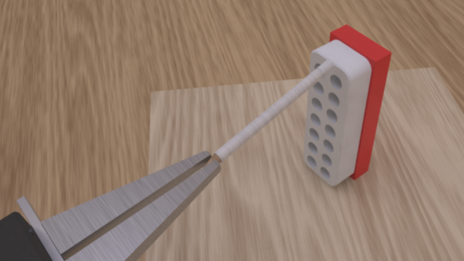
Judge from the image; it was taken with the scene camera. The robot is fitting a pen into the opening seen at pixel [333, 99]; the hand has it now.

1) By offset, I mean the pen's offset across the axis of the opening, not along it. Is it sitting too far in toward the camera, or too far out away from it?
Too far in toward the camera
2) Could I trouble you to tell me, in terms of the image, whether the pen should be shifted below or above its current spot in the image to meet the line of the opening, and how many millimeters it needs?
Below, 28.1 mm
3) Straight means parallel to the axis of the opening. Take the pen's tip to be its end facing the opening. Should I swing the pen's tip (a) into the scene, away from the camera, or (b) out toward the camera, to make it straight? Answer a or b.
a
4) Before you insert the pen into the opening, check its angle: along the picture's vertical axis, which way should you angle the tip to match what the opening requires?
Down
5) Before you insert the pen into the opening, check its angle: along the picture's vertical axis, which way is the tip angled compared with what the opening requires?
Up
